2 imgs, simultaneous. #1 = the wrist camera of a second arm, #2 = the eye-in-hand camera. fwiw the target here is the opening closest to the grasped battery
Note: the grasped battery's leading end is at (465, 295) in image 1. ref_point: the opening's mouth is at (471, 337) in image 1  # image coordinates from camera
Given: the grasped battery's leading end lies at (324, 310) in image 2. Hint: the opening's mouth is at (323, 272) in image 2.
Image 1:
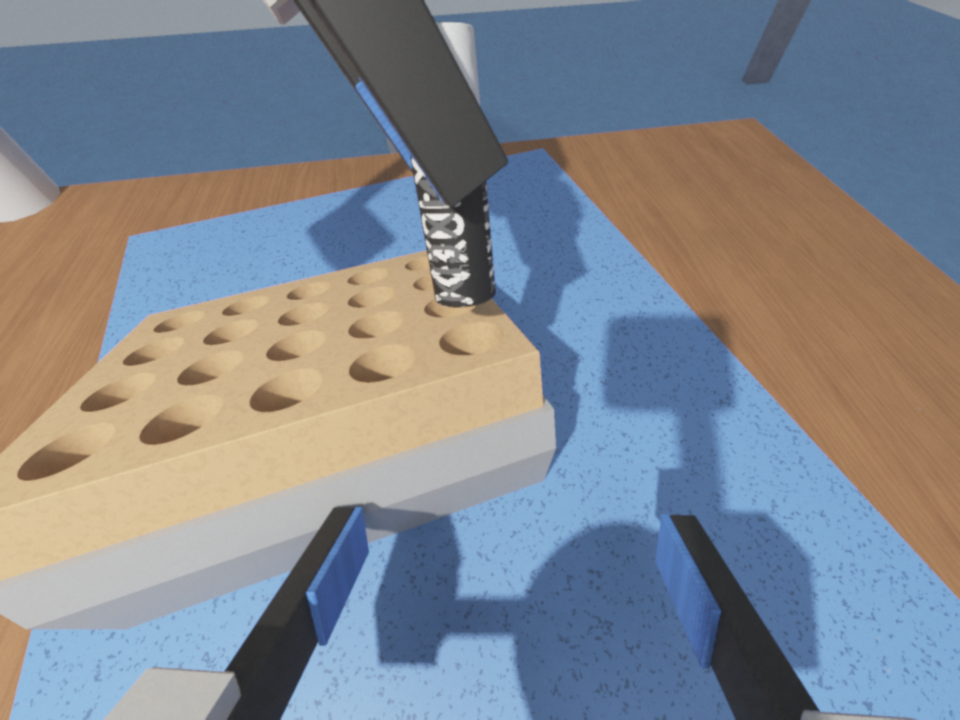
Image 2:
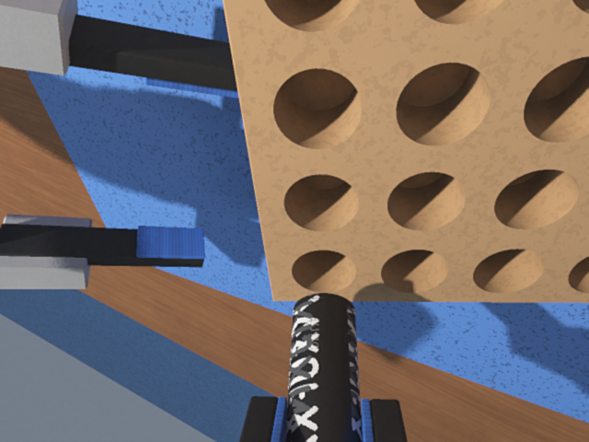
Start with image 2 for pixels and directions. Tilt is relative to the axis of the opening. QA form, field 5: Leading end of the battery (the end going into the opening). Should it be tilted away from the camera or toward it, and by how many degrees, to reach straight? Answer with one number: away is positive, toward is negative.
3°

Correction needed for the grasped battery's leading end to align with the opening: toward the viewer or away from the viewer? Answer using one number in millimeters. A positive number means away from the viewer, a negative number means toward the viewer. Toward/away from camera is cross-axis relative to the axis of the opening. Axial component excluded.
-1

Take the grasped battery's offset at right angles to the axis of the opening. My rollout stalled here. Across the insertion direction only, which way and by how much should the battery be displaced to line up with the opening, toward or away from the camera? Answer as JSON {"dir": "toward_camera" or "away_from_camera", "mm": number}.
{"dir": "toward_camera", "mm": 1}
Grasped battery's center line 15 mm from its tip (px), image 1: (459, 252)
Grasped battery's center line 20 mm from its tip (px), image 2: (323, 364)
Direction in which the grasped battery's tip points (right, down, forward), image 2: [0.05, -0.71, 0.70]
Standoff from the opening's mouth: 16 mm
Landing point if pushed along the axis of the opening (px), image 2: (324, 273)
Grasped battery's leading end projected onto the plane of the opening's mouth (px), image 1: (472, 336)

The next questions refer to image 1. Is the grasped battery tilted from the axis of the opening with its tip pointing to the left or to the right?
Left

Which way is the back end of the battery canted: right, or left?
It's canted right.
